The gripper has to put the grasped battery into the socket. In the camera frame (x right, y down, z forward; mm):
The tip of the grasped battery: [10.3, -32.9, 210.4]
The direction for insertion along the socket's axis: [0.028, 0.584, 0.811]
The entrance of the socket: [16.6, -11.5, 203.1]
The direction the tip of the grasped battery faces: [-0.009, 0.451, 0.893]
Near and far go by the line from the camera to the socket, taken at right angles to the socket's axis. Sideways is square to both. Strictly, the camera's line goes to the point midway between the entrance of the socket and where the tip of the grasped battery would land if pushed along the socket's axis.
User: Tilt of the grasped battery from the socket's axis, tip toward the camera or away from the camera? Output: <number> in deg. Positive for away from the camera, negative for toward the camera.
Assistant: 8.8
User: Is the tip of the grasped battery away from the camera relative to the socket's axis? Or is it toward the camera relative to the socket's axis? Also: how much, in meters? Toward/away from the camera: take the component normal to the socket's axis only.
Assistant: 0.0211 m away
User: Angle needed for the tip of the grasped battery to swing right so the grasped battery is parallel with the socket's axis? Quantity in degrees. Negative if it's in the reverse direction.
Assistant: 2.7
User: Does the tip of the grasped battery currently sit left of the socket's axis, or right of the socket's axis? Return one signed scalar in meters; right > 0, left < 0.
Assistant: -0.0074
